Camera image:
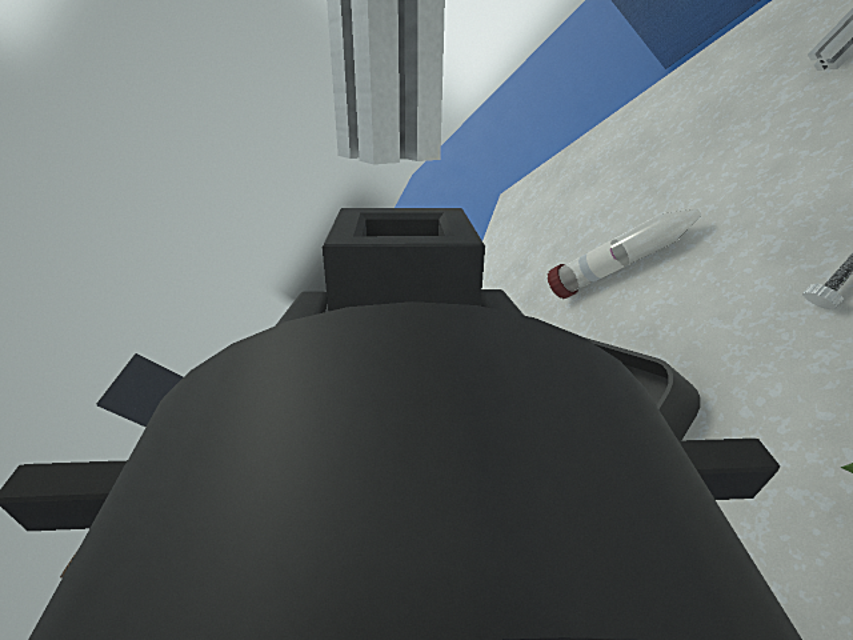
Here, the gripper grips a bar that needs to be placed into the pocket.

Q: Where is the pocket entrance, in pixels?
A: (403, 223)

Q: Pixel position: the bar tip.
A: (388, 157)

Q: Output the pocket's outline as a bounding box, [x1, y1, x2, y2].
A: [360, 213, 447, 234]

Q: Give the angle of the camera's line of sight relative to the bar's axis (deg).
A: 83 degrees

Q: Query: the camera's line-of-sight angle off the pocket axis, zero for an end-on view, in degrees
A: 75 degrees

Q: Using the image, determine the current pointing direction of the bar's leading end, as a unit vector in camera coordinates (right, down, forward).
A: [-0.02, 0.89, 0.46]

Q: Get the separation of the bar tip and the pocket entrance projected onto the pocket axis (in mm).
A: 12.4 mm

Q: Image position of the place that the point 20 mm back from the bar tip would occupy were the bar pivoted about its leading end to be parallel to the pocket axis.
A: (385, 40)

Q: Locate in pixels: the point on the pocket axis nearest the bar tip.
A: (402, 160)

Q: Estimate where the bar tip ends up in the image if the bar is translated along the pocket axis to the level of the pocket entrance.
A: (389, 218)

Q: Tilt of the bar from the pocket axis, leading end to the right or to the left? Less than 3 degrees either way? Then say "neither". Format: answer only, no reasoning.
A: neither

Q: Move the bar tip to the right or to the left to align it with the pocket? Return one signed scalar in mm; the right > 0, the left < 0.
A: 2.8

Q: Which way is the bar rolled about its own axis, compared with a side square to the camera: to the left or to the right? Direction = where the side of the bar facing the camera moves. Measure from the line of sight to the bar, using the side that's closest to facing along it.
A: Right

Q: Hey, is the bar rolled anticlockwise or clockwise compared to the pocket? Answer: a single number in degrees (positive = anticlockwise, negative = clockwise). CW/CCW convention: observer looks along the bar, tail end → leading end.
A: 31

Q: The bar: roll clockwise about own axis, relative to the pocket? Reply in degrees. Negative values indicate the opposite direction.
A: -31

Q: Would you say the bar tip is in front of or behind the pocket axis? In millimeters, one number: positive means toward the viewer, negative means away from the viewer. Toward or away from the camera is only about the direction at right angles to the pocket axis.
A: -3.7

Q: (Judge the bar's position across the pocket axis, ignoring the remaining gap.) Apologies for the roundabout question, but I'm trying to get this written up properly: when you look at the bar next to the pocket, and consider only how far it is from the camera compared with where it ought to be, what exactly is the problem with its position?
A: It's too far from the camera
